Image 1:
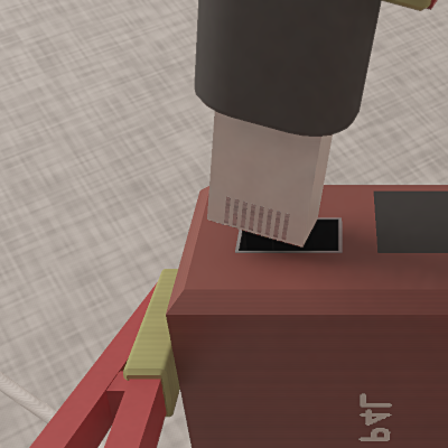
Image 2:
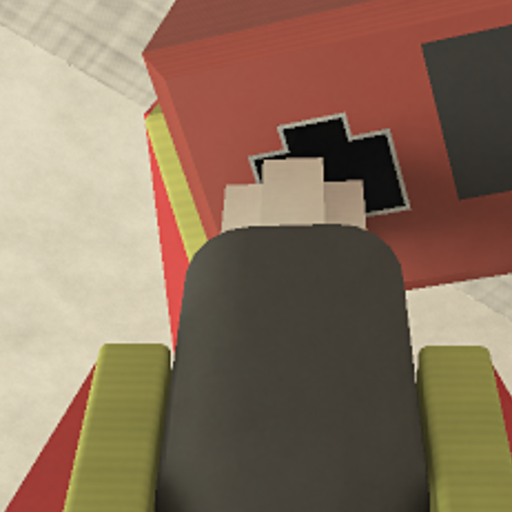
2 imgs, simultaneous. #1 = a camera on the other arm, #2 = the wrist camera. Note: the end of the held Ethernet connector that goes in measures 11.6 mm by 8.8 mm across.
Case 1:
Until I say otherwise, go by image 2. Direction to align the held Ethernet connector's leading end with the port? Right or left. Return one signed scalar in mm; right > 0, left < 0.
1.8

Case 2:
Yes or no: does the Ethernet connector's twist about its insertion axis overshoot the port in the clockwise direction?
Yes

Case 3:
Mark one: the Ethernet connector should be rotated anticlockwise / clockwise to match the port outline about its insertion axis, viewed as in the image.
anticlockwise

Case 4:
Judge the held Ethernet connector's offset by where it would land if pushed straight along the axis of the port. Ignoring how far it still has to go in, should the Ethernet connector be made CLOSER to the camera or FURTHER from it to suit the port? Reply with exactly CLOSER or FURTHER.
CLOSER

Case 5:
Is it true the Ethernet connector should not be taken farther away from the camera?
Yes

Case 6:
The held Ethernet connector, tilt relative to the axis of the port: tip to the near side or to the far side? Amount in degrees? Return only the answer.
5 deg to the far side

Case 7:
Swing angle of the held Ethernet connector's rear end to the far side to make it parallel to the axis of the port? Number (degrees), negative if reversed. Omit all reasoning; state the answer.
5

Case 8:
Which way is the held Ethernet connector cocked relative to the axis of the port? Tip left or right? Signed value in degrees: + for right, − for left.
-8

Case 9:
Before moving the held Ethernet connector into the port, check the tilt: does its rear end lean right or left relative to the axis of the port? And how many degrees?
8 deg right
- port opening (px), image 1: (290, 234)
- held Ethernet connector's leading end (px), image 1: (263, 220)
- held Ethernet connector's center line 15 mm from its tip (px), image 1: (278, 101)
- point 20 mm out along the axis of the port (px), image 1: (282, 75)
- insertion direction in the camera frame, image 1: [0.00, 0.76, 0.65]
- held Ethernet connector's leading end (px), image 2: (295, 217)
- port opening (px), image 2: (329, 182)
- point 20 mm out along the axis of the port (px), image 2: (290, 302)
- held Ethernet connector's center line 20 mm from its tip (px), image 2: (294, 333)
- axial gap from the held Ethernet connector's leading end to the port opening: 2.8 mm
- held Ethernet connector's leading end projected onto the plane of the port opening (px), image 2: (300, 201)
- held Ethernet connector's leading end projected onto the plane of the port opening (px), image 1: (264, 240)
